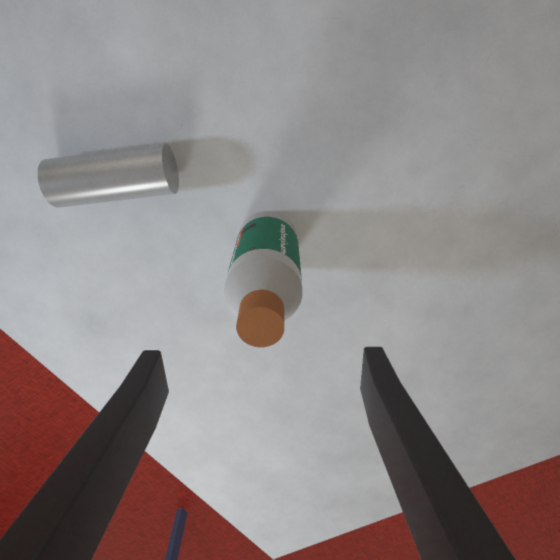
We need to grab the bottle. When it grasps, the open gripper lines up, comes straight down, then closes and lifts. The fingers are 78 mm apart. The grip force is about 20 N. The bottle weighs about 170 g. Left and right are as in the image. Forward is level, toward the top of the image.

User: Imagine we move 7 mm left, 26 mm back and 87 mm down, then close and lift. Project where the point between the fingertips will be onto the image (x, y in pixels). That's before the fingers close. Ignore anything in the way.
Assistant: (258, 309)

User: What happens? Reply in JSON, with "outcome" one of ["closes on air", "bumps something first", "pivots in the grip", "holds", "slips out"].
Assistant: {"outcome": "holds"}
